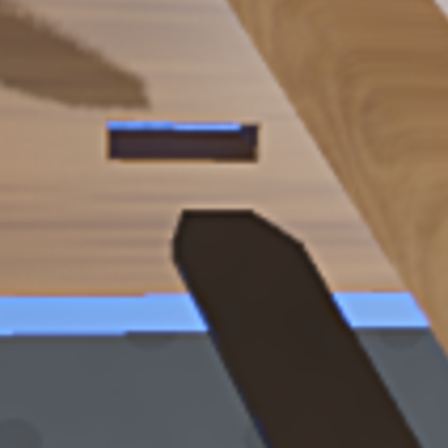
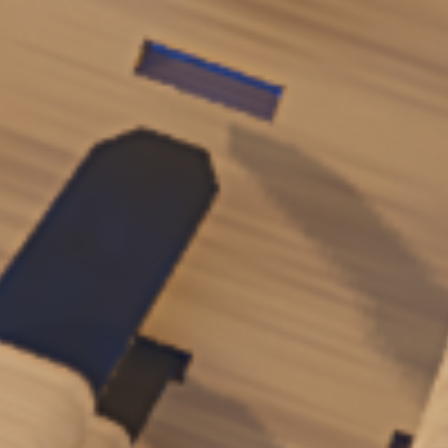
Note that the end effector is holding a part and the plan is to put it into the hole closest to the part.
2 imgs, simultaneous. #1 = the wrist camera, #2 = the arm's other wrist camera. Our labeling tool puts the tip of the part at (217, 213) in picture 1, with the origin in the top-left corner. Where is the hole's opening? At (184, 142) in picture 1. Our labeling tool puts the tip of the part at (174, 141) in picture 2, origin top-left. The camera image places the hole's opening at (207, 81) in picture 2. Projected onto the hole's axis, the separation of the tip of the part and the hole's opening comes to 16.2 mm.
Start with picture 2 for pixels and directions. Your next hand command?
It's lined up and straight, so slide it straight in.
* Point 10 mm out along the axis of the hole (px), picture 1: (207, 185)
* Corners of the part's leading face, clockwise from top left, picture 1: (182, 209), (252, 209), (251, 216), (181, 216)
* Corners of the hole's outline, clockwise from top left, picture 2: (143, 39), (283, 88), (271, 124), (133, 75)
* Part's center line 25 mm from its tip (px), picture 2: (108, 243)
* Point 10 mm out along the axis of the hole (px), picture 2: (184, 116)
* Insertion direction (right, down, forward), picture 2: [0.34, -0.56, 0.75]
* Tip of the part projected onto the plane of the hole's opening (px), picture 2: (212, 83)
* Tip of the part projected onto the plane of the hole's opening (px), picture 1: (179, 142)
